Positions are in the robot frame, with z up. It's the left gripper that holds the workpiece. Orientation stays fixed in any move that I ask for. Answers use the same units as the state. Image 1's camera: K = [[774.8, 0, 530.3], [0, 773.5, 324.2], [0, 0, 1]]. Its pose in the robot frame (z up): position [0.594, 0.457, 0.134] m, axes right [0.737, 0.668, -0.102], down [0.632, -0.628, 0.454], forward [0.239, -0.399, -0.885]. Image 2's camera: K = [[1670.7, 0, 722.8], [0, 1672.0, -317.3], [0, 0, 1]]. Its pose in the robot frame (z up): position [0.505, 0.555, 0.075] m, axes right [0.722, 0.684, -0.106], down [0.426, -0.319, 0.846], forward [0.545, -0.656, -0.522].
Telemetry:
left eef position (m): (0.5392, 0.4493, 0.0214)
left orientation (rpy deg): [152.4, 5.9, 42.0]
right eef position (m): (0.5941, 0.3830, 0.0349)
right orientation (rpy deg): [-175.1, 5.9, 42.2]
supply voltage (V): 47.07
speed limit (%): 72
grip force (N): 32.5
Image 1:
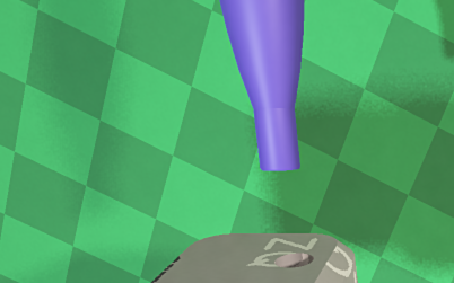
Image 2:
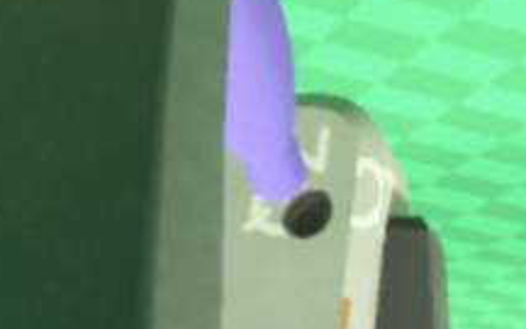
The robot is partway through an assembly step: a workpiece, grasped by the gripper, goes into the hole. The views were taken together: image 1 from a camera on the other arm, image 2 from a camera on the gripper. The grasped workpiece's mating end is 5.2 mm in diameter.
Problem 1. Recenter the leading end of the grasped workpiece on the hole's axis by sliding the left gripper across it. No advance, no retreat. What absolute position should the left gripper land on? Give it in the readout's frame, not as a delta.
(0.5392, 0.4493, 0.0215)
